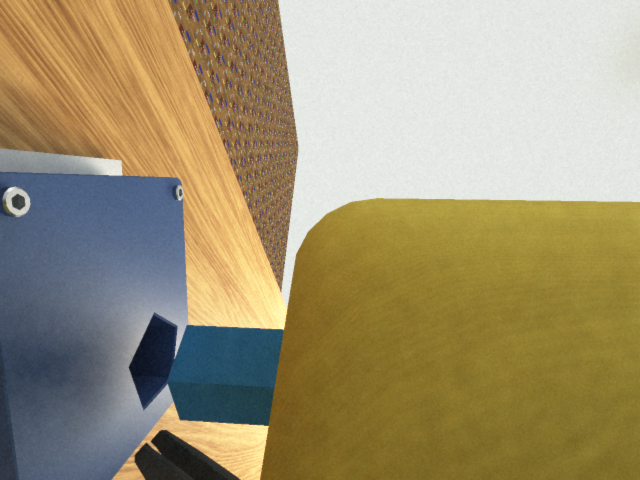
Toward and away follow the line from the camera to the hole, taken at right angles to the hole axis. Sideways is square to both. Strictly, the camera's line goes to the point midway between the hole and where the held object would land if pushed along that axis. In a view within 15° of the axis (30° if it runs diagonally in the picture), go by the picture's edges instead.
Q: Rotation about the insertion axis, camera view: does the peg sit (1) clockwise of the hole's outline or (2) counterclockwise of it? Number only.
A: 2
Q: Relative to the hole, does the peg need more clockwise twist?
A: Yes.
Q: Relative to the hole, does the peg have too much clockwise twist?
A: No.
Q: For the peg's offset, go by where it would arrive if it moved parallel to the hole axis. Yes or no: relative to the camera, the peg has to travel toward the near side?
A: No
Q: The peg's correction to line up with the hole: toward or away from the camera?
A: Away
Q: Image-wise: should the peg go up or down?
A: Up
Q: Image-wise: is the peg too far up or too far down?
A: Too far down
